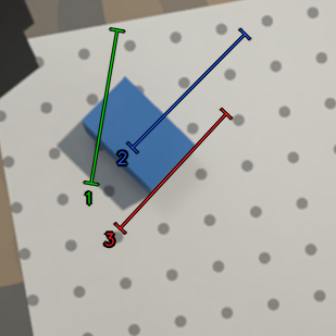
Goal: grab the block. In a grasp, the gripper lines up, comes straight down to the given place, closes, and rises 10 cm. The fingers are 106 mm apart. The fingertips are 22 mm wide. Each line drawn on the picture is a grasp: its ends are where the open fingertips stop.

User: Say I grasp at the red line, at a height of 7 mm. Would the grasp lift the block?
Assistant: Yes
